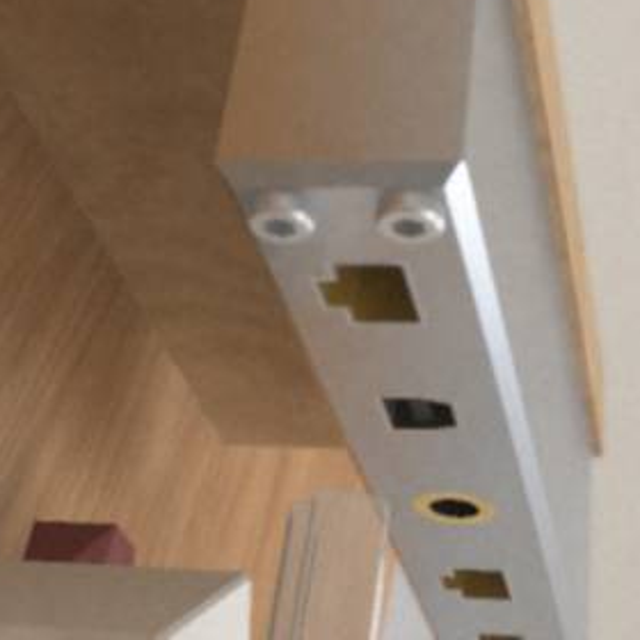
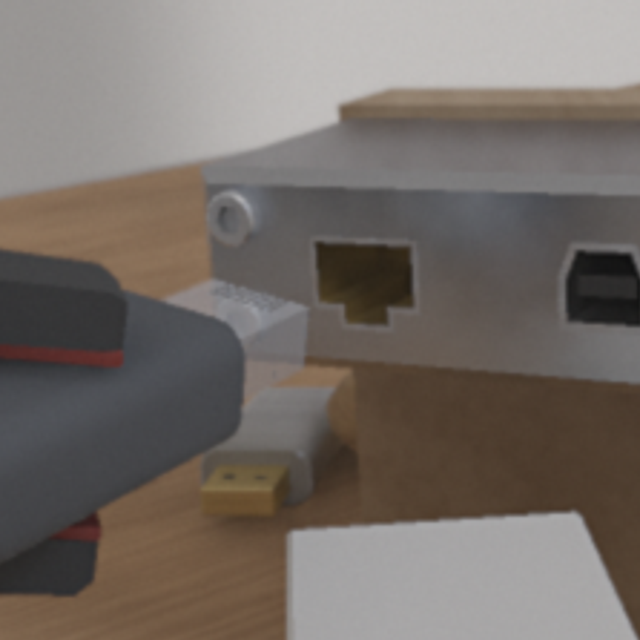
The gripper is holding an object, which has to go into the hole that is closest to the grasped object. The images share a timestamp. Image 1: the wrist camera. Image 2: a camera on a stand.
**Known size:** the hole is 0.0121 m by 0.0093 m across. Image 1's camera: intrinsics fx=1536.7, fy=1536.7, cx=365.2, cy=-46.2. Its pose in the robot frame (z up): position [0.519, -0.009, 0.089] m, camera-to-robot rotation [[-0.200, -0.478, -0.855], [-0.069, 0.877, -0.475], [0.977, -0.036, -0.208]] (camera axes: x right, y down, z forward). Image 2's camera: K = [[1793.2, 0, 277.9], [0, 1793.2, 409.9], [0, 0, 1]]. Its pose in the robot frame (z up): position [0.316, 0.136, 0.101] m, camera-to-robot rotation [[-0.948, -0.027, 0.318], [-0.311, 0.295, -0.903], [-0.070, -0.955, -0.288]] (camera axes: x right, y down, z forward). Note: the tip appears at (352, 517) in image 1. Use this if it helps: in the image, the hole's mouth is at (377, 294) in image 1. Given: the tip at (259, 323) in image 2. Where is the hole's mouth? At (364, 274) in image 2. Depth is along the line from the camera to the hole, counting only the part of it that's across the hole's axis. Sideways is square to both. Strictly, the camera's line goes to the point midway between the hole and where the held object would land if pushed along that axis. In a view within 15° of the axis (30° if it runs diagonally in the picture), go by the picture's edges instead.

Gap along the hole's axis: 2.3 cm

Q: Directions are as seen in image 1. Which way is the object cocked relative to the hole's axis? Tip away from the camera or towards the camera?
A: Away

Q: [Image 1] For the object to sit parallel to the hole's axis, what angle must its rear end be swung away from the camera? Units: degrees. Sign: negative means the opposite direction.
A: 3.0
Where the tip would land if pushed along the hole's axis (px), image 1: (377, 293)
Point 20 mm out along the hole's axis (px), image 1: (354, 490)
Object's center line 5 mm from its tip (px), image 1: (344, 572)
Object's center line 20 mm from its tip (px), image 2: (138, 378)
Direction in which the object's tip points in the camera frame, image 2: [0.55, -0.30, 0.78]

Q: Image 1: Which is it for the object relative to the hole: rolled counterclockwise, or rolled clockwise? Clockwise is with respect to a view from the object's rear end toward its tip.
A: Clockwise

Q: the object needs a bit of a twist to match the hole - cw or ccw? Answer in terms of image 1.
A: ccw
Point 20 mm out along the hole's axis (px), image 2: (274, 318)
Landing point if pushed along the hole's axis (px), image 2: (362, 273)

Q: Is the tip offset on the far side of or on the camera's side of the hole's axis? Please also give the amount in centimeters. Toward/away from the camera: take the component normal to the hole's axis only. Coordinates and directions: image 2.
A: 0.0 cm
